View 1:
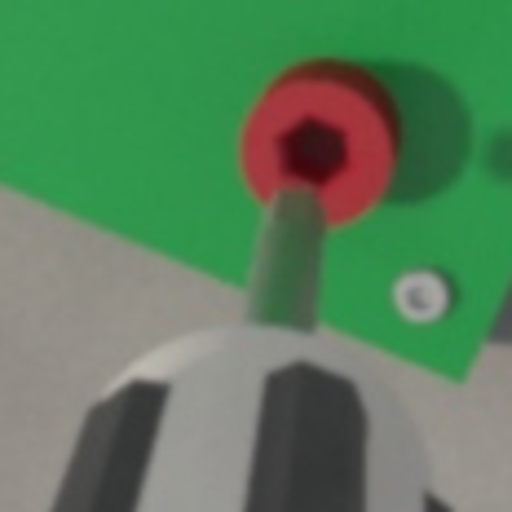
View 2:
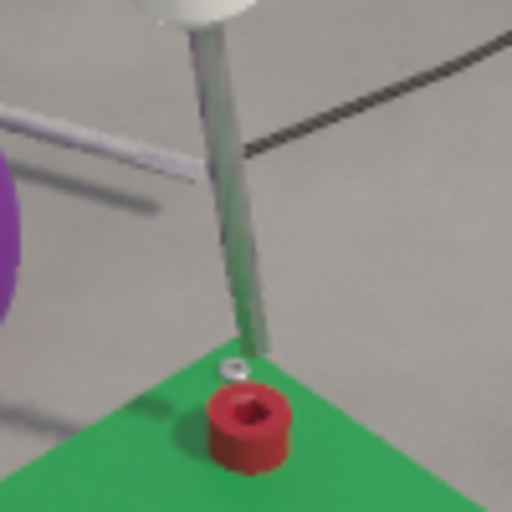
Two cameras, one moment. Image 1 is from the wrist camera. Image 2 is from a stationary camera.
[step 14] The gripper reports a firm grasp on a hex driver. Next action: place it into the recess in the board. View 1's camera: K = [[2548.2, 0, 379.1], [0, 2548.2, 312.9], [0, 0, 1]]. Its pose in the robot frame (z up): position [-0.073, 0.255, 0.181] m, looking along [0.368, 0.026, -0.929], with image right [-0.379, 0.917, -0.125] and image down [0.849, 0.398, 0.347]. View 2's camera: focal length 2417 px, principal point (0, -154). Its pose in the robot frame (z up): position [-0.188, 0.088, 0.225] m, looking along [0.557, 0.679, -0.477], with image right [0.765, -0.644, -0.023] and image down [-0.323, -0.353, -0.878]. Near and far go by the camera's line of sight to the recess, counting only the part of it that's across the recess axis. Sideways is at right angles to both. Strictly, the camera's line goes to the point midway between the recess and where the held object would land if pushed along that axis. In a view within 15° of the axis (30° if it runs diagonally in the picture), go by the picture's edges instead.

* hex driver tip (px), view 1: (295, 213)
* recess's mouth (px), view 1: (315, 155)
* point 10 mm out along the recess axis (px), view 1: (292, 199)
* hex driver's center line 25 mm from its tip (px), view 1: (280, 316)
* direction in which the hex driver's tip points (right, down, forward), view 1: [0.00, -0.27, 0.96]
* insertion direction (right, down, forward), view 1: [0.12, -0.35, 0.93]
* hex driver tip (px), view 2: (255, 349)
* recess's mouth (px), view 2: (249, 409)
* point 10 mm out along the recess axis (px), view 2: (251, 348)
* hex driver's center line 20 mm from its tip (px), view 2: (235, 225)
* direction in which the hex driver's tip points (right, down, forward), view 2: [0.17, 0.86, 0.49]
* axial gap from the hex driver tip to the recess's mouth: 8.8 mm
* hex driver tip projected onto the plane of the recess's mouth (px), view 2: (253, 403)
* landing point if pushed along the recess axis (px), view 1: (315, 173)
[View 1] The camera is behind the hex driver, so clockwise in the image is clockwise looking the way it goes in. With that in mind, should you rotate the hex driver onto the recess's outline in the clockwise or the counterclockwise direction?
Rotate it in the clockwise direction.
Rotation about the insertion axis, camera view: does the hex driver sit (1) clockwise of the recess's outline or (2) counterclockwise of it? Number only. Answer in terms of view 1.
2
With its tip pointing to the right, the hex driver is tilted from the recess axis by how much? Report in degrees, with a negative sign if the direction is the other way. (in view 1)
-4
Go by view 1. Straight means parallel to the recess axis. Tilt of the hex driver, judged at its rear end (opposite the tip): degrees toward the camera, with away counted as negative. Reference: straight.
7°
